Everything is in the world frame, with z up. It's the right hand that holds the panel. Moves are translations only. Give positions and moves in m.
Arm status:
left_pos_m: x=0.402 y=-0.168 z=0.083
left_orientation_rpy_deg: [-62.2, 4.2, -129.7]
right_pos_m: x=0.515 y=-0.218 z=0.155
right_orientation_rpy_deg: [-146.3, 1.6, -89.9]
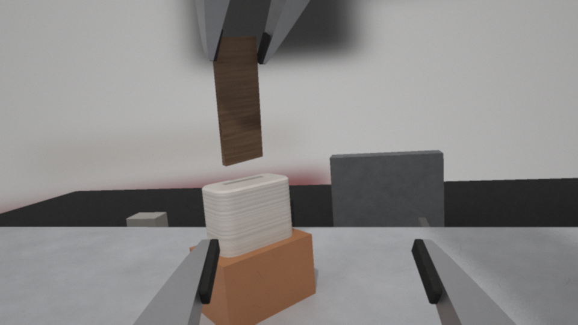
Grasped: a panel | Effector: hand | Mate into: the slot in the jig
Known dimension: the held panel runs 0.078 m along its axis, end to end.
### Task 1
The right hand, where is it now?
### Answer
x=0.515 y=-0.218 z=0.155
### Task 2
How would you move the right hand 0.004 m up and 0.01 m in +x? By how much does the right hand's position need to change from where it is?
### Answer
x=0.010 y=0.000 z=0.004
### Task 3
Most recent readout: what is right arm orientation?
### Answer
[-146.3, 1.6, -89.9]
